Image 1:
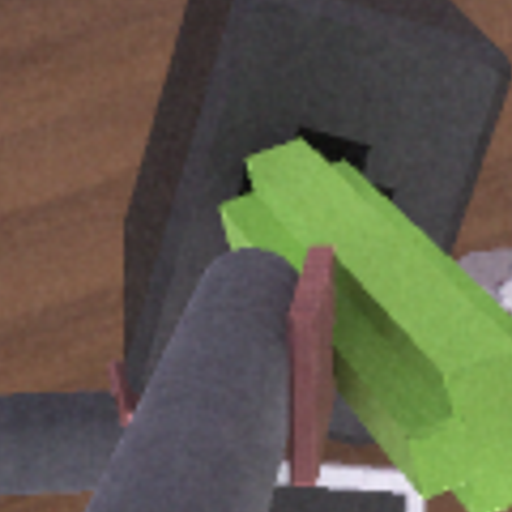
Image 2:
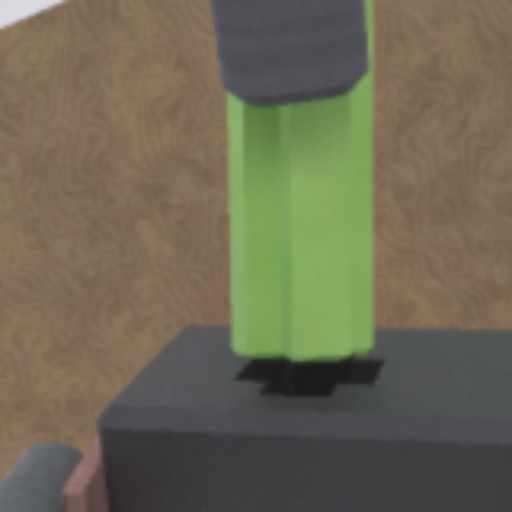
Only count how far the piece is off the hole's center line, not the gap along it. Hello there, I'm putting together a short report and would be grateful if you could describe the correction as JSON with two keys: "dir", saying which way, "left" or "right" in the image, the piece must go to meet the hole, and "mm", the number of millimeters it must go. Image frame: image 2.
{"dir": "right", "mm": 0.8}

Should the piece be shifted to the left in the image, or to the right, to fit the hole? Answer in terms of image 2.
It should be shifted to the right.

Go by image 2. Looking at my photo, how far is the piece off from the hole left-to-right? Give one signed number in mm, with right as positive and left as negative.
-0.8 mm

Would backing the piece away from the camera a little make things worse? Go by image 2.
No

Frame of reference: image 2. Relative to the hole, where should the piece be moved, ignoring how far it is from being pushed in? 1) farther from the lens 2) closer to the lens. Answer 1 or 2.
1

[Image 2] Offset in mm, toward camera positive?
3.1 mm

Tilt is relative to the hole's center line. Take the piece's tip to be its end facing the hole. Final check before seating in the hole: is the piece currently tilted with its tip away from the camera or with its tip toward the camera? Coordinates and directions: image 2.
It is tilted with its tip 13.5° toward the camera.

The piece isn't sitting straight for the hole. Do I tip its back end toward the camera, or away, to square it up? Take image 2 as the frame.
Toward

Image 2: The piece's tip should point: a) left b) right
b
